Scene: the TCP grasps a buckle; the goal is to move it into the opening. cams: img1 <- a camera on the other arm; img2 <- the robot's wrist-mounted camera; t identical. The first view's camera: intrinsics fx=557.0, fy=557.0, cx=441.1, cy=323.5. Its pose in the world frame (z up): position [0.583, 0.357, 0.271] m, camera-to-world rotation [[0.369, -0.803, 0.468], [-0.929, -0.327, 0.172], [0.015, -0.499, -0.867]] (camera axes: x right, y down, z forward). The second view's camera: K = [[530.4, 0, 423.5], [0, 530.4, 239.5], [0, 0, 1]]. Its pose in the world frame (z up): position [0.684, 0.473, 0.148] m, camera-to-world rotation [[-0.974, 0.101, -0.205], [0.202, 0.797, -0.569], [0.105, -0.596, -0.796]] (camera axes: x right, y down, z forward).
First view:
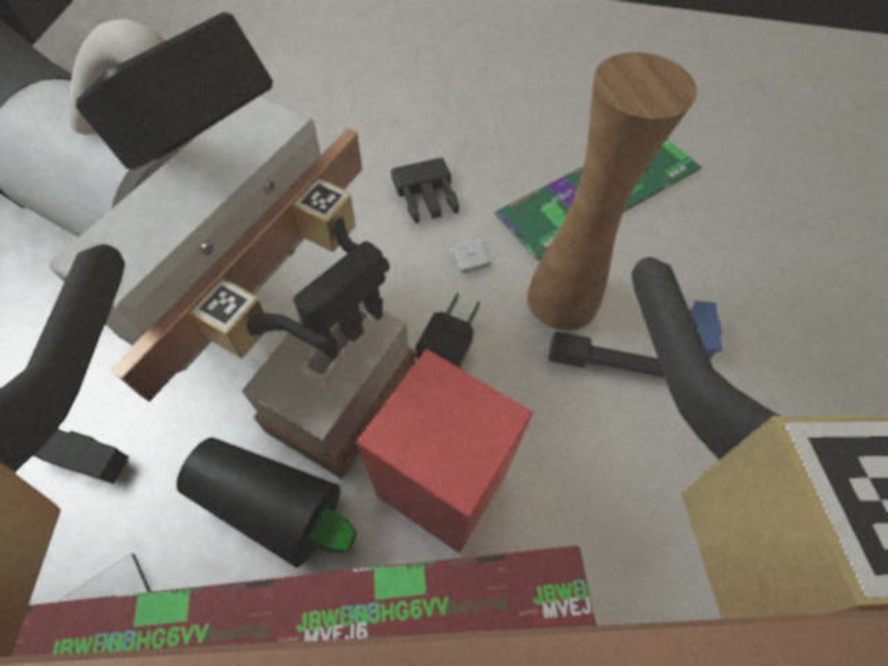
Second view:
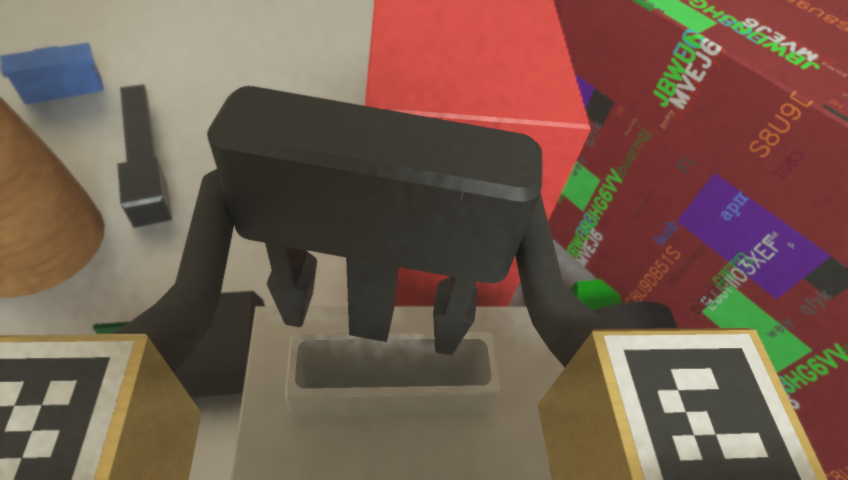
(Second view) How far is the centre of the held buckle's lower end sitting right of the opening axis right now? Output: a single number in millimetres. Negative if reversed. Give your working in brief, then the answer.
Leading end at [372, 320], opening at [394, 362]
Gap along the axis ≈ 4.7 mm
Pushed straight in, it lands at [371, 333]
Its miss has a component of 25.9 px left
Scale that way ≈ 5.67 px/mm
Offset = 25.9 / 5.67 = 4.6 mm
=> -4.6
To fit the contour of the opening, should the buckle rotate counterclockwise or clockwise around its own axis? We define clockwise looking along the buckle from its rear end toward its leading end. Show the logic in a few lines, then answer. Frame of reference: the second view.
Across its leading end, its midline runs from [289, 305] to [455, 335]
Matched to the opening, that would run from [286, 321] to [456, 320]
So it's rolled about 12° clockwise
=> counterclockwise
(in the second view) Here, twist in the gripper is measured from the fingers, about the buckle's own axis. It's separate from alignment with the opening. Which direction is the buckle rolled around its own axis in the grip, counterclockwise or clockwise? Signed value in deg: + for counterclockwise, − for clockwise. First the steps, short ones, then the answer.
Across its leading end, its midline runs from [289, 305] to [455, 335]
Square in the fingers, that would run from [286, 321] to [456, 320]
So it's rolled about 12° clockwise
=> -12
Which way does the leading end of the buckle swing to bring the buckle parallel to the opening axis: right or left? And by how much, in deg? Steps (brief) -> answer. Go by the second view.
Leading end at [372, 320]
30 mm back along its center line: [376, 207]
If it were straight, that would be at [379, 208]
The difference has a component of 2.5 px left
At about 7.9 px/mm, that's 2.5 / 7.9 = 0.3 mm
Its rear end leans asin(0.3 / 30) = 1° that way, so its leading end points right
=> left, 1 degree
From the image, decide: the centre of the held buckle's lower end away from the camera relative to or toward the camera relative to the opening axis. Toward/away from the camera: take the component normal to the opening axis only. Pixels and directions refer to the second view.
away
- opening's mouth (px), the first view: [337, 339]
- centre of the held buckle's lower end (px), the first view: [352, 333]
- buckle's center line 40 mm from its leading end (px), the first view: [339, 278]
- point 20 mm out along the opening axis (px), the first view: [330, 315]
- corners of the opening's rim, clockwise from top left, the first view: [351, 306], [368, 314], [322, 375], [305, 365]
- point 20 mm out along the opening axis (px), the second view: [403, 305]
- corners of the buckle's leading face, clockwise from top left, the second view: [296, 287], [458, 317], [453, 355], [283, 324]
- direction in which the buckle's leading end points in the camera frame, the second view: [-0.09, 0.60, 0.80]
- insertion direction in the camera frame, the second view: [-0.11, 0.60, 0.80]
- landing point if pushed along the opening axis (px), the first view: [354, 338]
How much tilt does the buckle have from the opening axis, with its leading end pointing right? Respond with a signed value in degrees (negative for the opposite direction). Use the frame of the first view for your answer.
-1
